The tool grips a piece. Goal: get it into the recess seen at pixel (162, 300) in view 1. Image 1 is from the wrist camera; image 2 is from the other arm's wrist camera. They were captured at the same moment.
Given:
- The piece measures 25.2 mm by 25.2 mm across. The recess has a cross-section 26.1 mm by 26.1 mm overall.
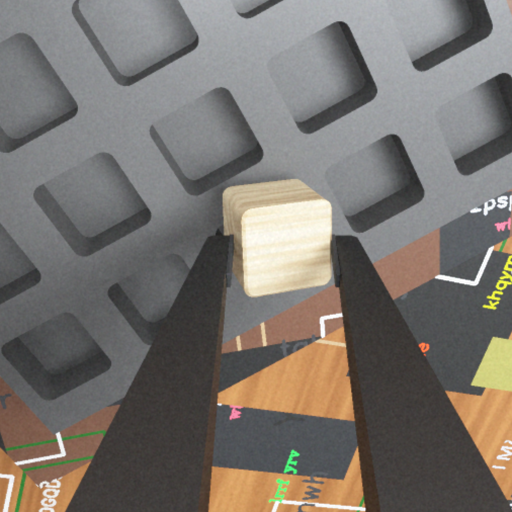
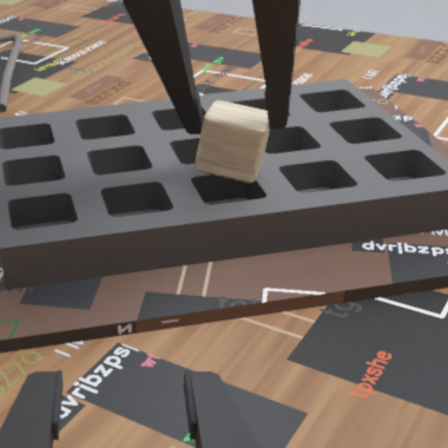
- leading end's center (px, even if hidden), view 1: (264, 221)
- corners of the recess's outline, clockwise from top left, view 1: (103, 290), (176, 249), (218, 310), (148, 348)
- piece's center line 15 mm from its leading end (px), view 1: (279, 239)
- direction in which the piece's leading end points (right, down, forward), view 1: [-0.31, -0.24, 0.92]
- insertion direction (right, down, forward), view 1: [-0.15, -0.34, 0.93]
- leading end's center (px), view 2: (228, 166)
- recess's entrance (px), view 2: (136, 198)
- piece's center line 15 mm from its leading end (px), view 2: (235, 132)
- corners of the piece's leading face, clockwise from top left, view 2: (206, 150), (259, 163), (251, 183), (195, 169)
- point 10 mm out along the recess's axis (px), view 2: (135, 176)
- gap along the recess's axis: 4.5 mm
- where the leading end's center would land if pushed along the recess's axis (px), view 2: (227, 176)
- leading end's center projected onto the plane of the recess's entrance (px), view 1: (262, 215)
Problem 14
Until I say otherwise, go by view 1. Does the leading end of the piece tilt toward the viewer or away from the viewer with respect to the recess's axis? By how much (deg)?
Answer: away, 5°
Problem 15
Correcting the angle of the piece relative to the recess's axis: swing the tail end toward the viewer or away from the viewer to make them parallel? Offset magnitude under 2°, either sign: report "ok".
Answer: away
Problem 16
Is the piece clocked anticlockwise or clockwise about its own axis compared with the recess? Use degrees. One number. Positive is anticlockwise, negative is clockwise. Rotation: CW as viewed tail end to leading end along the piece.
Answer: -27
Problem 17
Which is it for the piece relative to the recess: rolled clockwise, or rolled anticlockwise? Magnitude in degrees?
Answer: clockwise, 27°
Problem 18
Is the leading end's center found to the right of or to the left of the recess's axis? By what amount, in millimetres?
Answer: right, 34.0 mm
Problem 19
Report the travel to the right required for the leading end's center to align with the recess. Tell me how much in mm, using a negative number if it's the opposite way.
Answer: -34.0
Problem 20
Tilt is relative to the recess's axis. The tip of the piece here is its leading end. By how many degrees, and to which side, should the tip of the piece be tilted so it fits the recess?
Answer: 10° to the right
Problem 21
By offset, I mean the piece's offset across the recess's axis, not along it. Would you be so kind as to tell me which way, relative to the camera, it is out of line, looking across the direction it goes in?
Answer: Toward the camera
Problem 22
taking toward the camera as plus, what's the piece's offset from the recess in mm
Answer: +24.8 mm
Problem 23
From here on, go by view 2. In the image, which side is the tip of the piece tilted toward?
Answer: Left
